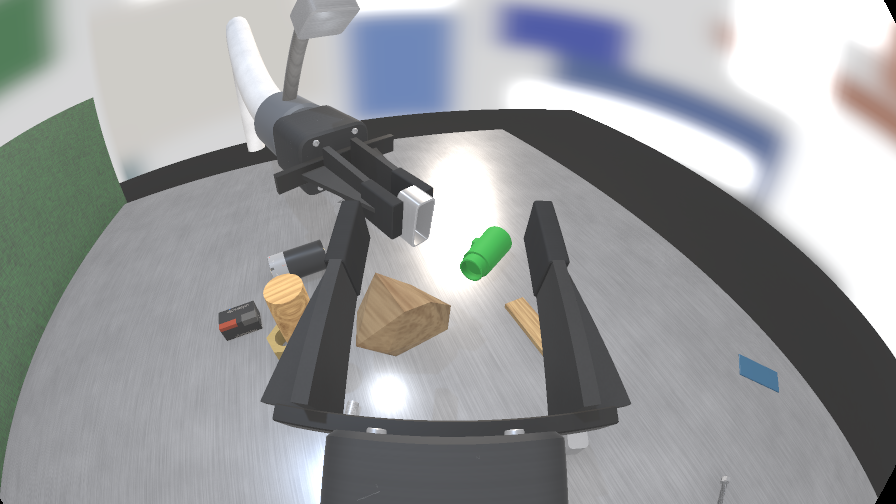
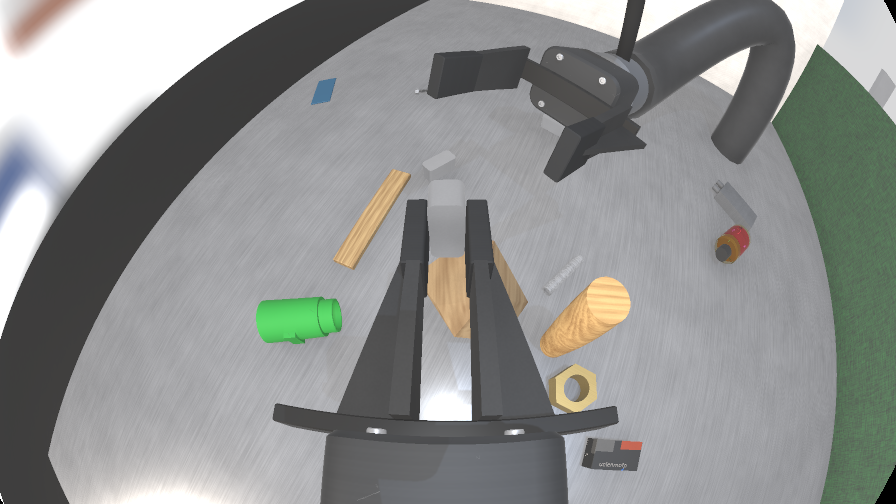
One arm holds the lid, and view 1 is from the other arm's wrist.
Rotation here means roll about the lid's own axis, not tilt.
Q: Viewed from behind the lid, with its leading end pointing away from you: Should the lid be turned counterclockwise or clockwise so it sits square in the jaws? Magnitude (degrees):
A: Clockwise, 1.4°

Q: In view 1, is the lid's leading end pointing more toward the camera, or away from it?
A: Toward
